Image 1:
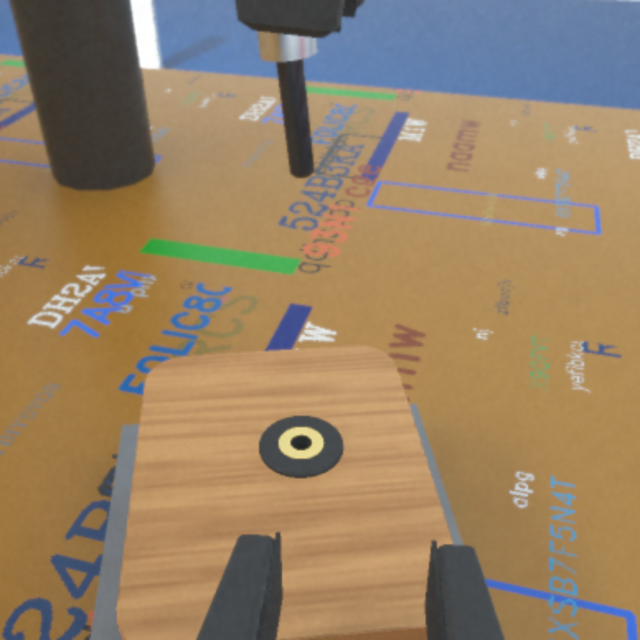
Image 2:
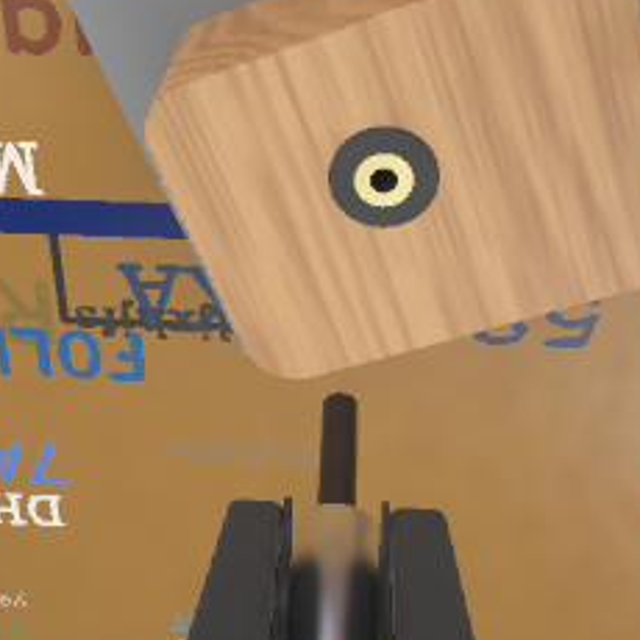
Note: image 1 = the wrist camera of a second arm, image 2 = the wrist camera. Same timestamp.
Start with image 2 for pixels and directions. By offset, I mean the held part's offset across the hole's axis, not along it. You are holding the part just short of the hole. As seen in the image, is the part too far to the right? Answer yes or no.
No

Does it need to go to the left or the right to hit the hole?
right

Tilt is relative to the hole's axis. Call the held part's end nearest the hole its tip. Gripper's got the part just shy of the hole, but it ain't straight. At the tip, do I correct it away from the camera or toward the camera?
Away

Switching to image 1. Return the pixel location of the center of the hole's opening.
x=301, y=442

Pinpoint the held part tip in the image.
x=302, y=174

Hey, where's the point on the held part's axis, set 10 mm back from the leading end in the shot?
x=295, y=111

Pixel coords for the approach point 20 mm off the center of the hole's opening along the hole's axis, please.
x=300, y=366

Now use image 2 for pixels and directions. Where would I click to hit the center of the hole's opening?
x=383, y=180

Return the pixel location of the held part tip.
x=340, y=401

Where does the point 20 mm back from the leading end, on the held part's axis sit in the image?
x=335, y=546

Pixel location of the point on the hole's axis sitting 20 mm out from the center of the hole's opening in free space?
x=386, y=244

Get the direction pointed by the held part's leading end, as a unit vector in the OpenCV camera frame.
[0.07, -0.62, 0.78]

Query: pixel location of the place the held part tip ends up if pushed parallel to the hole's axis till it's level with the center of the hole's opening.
x=347, y=184

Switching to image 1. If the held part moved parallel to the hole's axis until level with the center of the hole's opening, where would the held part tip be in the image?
x=305, y=423
